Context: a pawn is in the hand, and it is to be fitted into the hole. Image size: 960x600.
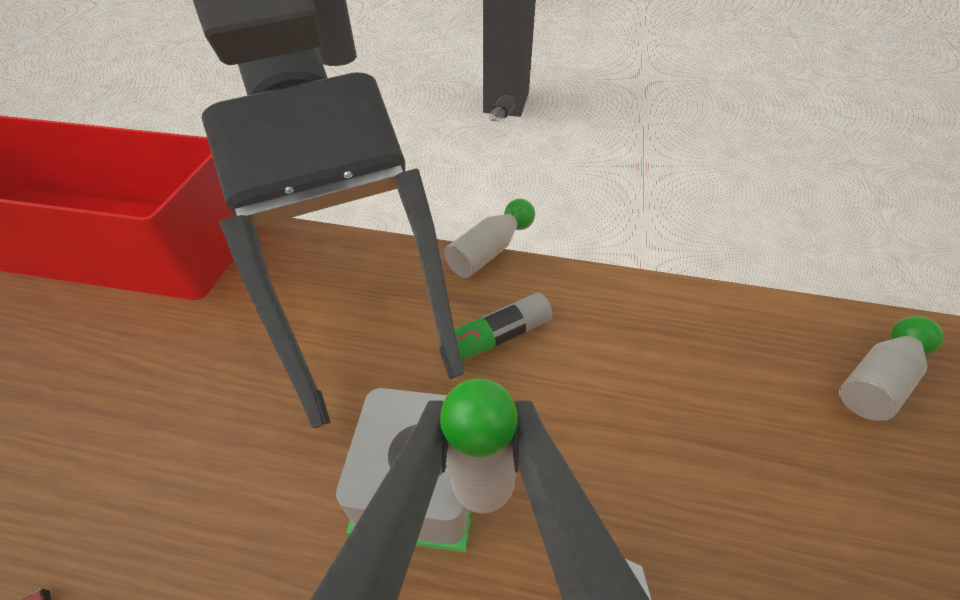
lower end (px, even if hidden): [483, 480]
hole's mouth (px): [419, 452]
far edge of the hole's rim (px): [417, 424]
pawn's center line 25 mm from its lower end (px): [481, 462]
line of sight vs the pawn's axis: 15.4 degrees
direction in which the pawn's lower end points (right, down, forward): [0.02, 0.58, 0.81]
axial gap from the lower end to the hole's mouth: 4.6 mm
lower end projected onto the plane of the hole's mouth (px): [483, 484]

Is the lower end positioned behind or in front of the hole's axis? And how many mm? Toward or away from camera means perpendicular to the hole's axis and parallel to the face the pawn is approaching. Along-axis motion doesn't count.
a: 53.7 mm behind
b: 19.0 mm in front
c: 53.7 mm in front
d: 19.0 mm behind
b

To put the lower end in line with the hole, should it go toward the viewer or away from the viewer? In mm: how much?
19.0 mm away

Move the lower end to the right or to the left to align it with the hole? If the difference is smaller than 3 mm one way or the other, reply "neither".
left

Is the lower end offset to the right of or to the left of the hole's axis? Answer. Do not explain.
right

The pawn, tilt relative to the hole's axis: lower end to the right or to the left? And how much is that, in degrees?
2.1 degrees right

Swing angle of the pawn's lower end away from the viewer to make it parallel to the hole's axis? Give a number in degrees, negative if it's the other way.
-5.2

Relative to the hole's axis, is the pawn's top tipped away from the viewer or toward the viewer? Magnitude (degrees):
5.2 degrees toward
